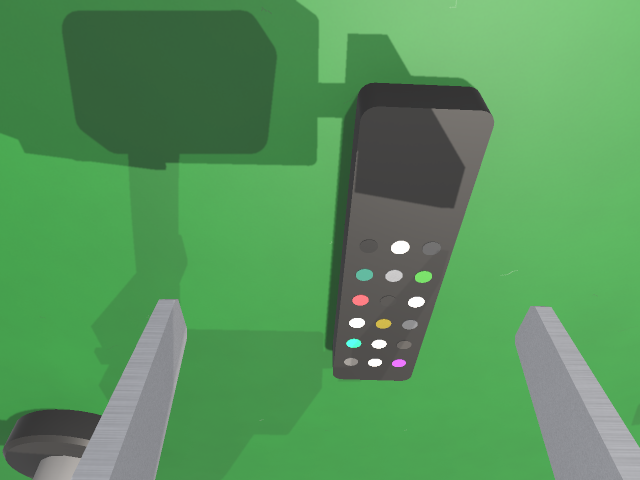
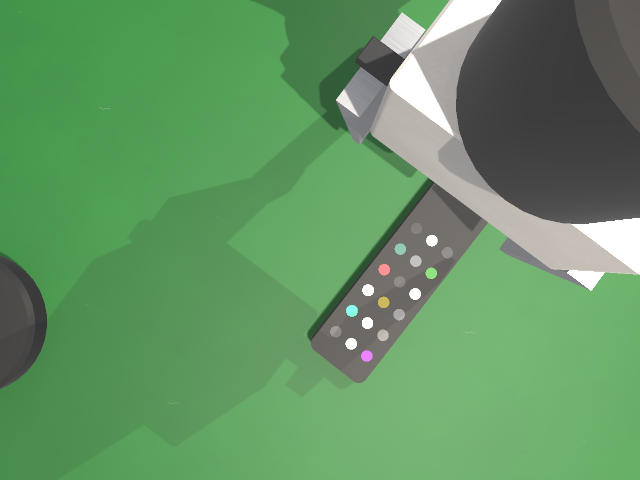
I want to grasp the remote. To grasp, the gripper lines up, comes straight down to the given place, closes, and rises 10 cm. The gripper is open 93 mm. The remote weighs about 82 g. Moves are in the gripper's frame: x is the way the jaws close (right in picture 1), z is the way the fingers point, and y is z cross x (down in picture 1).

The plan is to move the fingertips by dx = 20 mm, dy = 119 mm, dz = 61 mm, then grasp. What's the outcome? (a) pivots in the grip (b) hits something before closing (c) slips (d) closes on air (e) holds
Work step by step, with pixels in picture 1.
Open fingertips: (285, 360) and (455, 363)
Their height above the table: 5 mm
Way in: clear.
The fingers overlap it by 12 mm from their tips.
Width at the pads: 40 mm
Once gripped, the pads press on it head-on.
Weight: about 82 g
Center of mass: (390, 267), 76 mm horizontally from the middle of where it's gripped
The pads can hold that.
Answer: e
